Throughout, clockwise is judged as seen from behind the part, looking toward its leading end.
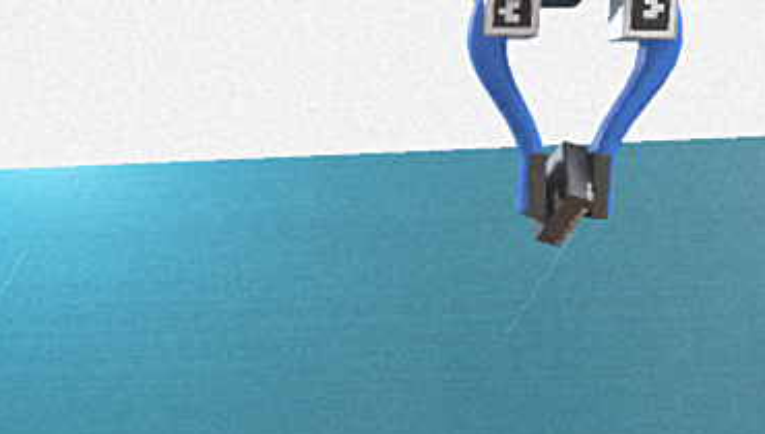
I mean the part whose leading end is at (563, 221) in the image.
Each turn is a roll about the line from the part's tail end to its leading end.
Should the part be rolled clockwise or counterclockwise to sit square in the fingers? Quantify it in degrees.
clockwise, 20 degrees
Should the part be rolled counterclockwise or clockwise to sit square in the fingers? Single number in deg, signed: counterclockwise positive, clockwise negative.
-20
